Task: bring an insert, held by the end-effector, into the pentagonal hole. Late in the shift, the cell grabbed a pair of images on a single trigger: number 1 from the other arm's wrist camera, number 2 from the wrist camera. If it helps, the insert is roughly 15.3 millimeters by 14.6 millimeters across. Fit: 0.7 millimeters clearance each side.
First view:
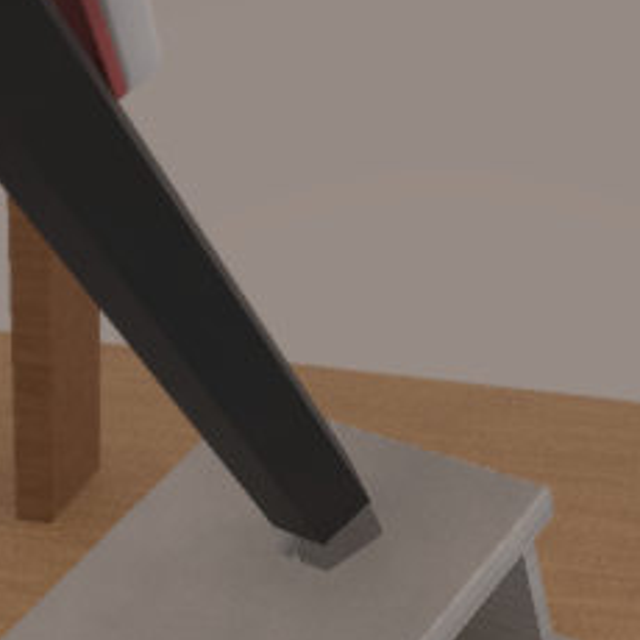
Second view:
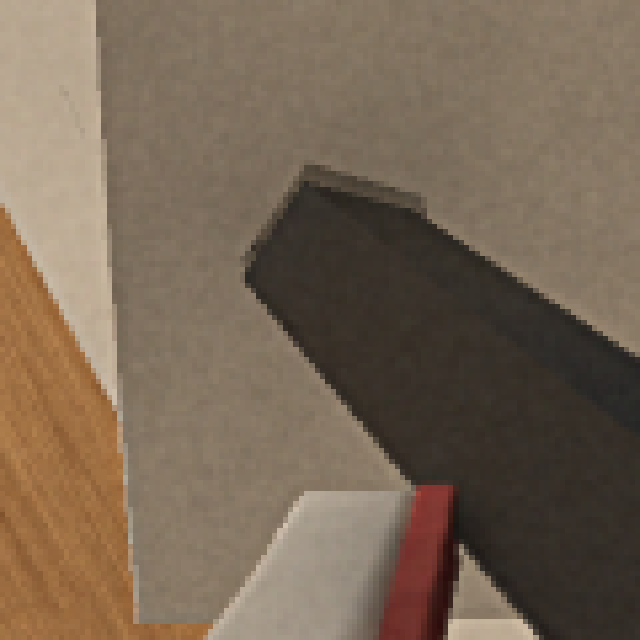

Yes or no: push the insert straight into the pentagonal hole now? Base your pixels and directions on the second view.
No. Swing the insert's back end 16 deg left and 3 deg toward the bottom of the picture, pivoting on its tip. Then slide it straight in.
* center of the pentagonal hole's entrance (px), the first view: (329, 529)
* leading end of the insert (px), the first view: (320, 499)
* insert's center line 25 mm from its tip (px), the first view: (250, 401)
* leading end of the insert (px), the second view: (336, 270)
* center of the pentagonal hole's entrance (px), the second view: (343, 258)
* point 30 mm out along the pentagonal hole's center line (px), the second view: (309, 354)
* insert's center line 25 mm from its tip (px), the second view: (400, 329)
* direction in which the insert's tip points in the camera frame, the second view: [-0.34, -0.23, 0.91]
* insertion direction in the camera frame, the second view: [-0.07, -0.30, 0.95]
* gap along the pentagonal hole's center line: 6 mm
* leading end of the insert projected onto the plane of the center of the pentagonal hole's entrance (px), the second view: (343, 252)
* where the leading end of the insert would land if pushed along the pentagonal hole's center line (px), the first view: (331, 530)
